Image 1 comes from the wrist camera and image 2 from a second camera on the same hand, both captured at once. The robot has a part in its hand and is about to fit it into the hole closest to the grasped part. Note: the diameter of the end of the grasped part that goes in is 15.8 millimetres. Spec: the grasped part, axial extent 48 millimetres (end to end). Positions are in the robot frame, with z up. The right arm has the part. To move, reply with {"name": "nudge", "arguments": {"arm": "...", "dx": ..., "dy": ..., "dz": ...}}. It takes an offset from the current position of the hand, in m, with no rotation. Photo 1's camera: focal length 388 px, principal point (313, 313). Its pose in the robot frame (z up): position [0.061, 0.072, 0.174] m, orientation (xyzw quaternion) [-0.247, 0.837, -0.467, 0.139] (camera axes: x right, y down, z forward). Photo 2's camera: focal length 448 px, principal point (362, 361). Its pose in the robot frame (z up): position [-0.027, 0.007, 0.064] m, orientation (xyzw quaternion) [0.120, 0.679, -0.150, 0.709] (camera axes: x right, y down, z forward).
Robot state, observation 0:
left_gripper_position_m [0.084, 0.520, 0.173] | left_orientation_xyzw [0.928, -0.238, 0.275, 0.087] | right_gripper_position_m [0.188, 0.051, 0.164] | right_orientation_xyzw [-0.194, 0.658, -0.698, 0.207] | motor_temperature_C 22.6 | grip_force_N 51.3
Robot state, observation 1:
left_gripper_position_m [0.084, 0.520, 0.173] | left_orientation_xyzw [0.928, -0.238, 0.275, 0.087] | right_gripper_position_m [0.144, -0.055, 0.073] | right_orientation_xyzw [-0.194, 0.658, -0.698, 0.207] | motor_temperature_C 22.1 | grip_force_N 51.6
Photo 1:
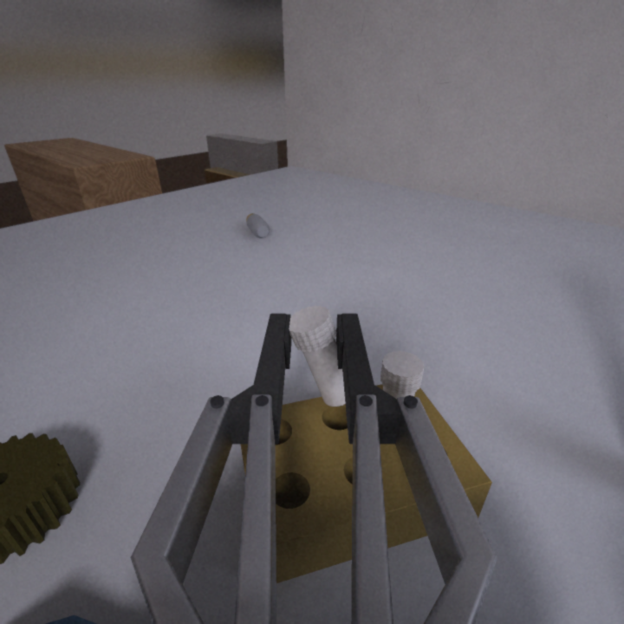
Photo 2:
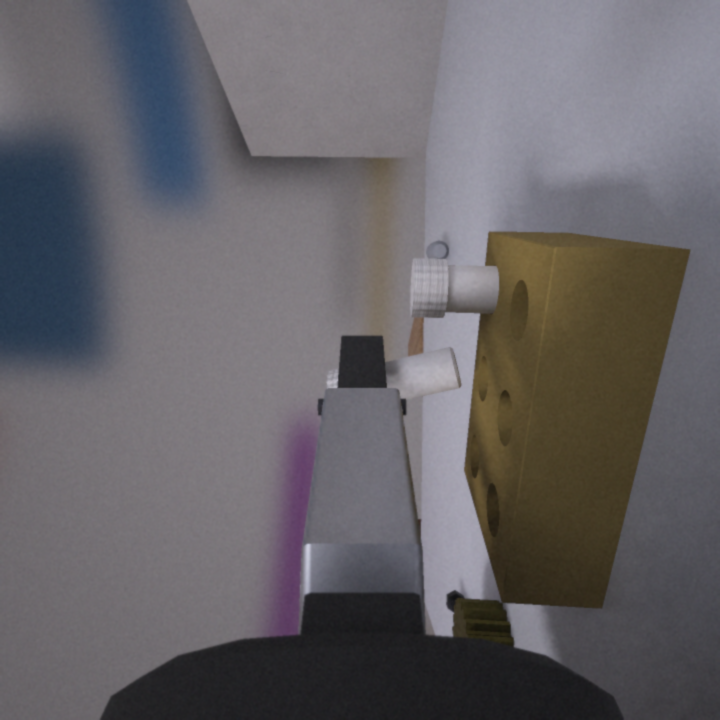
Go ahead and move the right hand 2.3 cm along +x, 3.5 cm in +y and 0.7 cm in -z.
{"name": "nudge", "arguments": {"arm": "right", "dx": 0.023, "dy": 0.035, "dz": -0.007}}
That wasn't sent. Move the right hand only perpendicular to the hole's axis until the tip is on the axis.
{"name": "nudge", "arguments": {"arm": "right", "dx": -0.003, "dy": 0.005, "dz": 0.000}}
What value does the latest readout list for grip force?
51.6 N
